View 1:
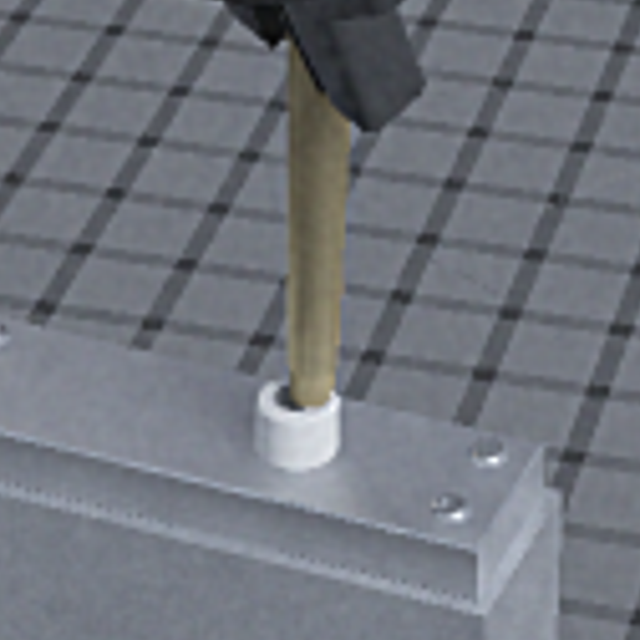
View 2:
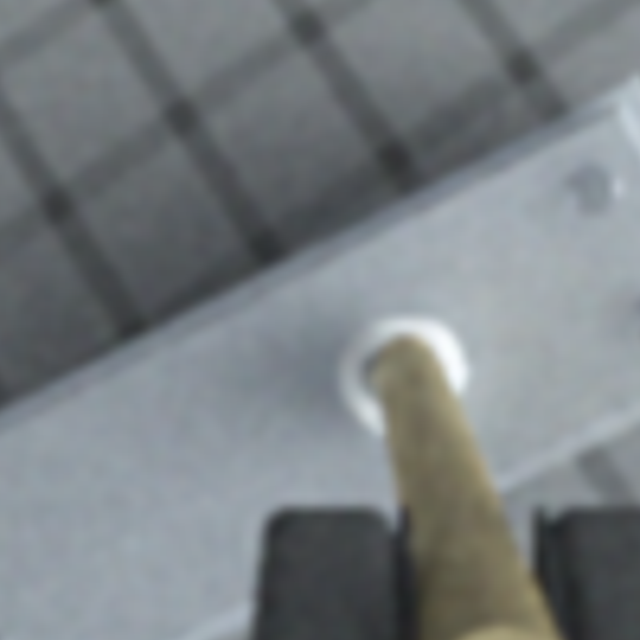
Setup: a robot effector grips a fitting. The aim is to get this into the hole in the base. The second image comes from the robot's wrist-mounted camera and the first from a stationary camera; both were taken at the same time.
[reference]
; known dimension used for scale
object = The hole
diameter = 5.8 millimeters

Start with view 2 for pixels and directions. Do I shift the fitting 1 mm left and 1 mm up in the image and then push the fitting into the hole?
No. That move goes the wrong way. Swing the fitting's tail end 13° left and 9° up in the image, pivoting on its tip. Shift the fitting 1 mm left and 1 mm down in the image. Then push it straight in.
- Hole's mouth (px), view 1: (296,397)
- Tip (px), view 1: (311,392)
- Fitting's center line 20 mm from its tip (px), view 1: (314,282)
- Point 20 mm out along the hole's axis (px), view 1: (296,256)
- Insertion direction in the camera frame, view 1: [-0.01, 0.87, 0.50]
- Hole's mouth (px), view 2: (394,377)
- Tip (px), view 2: (407,363)
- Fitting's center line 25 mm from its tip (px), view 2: (429,439)
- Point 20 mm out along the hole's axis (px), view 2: (352,394)
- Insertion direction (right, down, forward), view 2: [0.19, 0.20, 0.96]
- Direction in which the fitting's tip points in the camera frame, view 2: [-0.04, 0.04, 1.00]
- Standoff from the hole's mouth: 1 mm
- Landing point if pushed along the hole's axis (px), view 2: (409,362)
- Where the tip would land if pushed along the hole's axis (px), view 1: (311,397)
